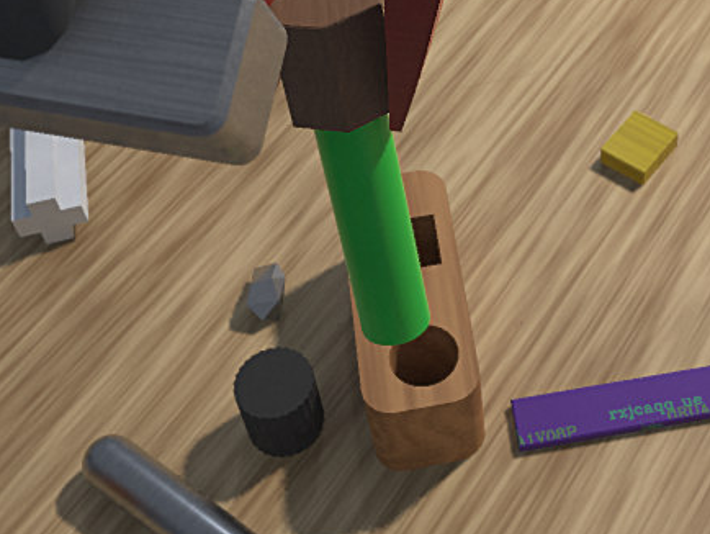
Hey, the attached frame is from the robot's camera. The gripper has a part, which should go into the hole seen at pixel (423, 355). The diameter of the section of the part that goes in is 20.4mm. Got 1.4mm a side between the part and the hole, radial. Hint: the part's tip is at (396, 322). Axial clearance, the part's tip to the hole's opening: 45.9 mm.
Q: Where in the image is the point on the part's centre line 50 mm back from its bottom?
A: (364, 182)

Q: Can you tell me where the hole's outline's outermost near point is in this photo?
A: (429, 386)

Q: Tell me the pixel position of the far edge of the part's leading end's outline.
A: (393, 300)

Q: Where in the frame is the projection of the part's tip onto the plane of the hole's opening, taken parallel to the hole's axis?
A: (409, 399)

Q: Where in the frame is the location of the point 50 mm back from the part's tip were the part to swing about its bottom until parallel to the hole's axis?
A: (378, 220)

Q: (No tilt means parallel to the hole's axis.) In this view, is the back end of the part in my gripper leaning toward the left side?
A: Yes

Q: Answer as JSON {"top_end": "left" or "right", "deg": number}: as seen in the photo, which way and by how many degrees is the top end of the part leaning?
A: {"top_end": "left", "deg": 2}

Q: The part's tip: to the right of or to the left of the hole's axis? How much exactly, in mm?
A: left, 6.9 mm

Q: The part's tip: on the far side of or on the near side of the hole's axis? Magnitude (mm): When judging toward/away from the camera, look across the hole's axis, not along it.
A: near side, 14.9 mm

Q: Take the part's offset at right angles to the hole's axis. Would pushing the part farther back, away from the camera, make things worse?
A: No

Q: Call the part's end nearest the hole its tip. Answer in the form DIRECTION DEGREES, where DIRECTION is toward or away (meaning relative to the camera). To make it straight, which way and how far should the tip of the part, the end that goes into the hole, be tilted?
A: away 18

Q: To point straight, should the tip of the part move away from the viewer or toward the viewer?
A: away
